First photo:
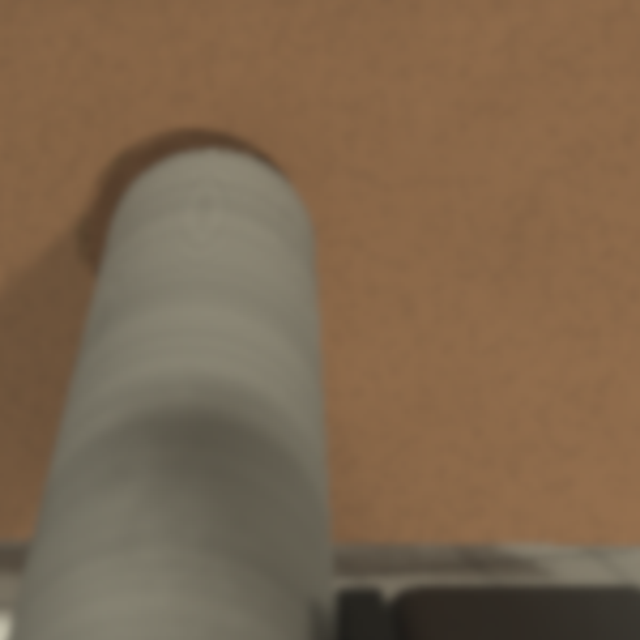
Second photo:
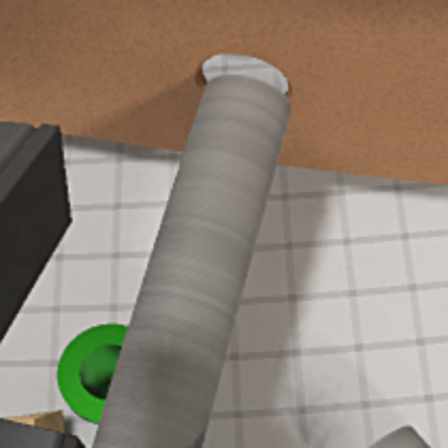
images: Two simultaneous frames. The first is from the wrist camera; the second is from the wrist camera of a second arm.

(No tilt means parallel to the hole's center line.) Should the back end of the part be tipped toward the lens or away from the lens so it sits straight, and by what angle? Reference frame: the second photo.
Toward the lens, 5°
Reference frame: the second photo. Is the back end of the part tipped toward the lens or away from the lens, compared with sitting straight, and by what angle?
Away from the lens, 5°
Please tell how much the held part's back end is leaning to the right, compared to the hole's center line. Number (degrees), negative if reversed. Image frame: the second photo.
-2
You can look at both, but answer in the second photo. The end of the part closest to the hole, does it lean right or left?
It leans right.
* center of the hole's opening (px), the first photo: [191, 240]
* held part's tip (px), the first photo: [211, 249]
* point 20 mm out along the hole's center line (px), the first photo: [196, 305]
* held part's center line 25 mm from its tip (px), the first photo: [200, 364]
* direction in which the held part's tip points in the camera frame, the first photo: [0.06, -0.31, 0.95]
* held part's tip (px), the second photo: [248, 99]
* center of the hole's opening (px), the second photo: [243, 85]
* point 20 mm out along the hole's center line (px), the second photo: [220, 173]
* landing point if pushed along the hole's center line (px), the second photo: [251, 86]
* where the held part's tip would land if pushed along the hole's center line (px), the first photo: [210, 240]
